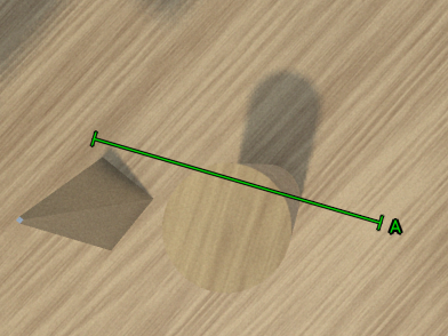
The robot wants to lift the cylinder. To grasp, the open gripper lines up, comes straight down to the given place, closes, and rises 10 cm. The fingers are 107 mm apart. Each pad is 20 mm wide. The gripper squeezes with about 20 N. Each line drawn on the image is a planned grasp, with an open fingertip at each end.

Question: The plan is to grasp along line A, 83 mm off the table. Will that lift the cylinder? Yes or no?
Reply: Yes
